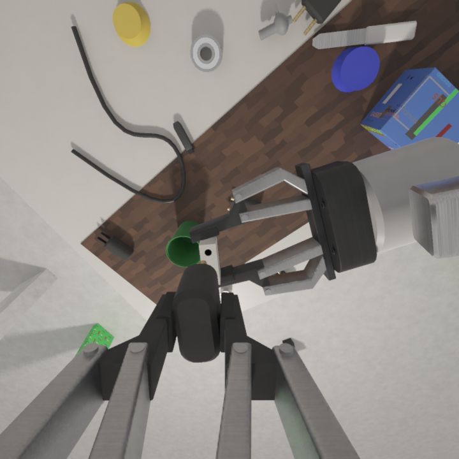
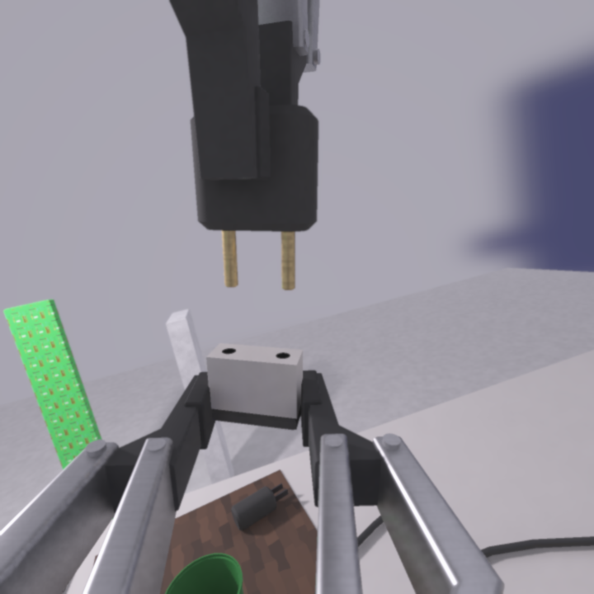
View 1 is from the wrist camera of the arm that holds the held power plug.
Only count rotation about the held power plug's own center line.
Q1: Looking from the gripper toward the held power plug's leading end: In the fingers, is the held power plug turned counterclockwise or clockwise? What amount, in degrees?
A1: 6.4° counterclockwise
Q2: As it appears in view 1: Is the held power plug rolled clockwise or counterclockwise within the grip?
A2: counterclockwise
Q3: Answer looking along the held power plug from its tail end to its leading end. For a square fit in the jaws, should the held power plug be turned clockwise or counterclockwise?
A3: clockwise
